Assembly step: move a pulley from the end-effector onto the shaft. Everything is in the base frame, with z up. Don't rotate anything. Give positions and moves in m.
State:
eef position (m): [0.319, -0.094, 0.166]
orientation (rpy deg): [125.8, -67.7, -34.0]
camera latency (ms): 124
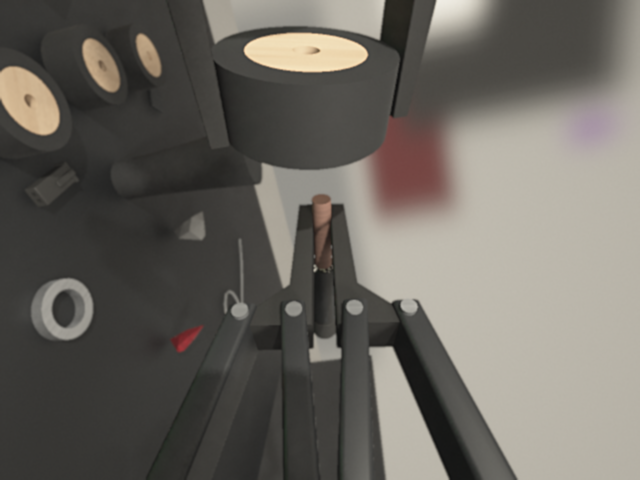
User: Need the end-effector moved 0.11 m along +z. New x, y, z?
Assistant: [0.319, -0.094, 0.276]
